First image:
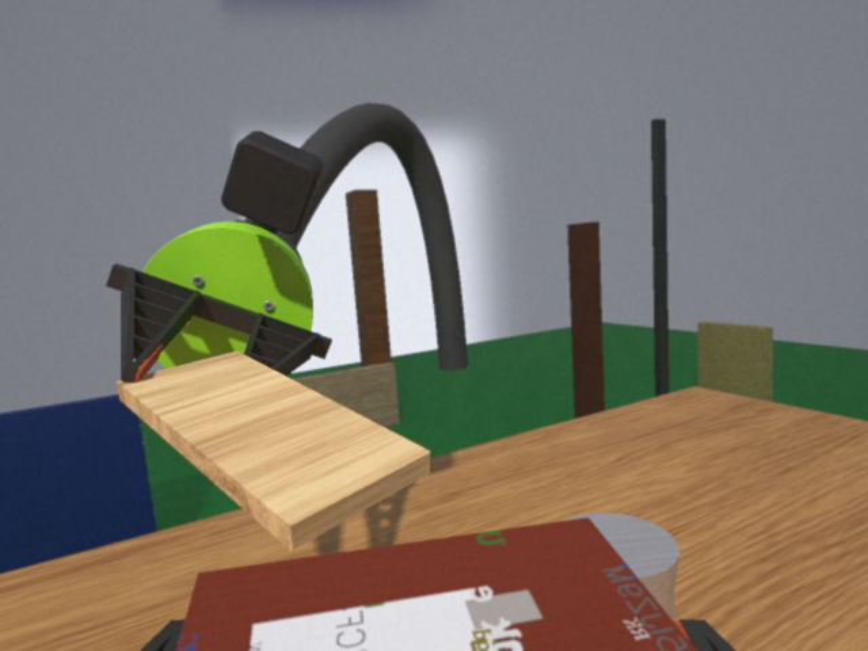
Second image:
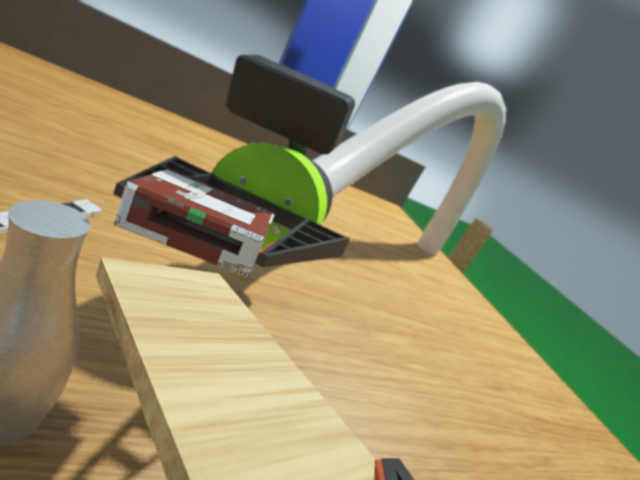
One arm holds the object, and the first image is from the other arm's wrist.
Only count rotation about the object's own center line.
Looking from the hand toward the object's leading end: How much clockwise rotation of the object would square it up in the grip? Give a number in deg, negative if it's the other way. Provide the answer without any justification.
-28

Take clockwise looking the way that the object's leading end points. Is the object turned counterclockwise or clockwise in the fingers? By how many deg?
28 deg clockwise

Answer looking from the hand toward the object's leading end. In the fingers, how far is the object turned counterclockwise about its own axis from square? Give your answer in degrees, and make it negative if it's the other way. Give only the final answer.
-28

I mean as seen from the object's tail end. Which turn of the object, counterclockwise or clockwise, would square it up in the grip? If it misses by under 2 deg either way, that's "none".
counterclockwise
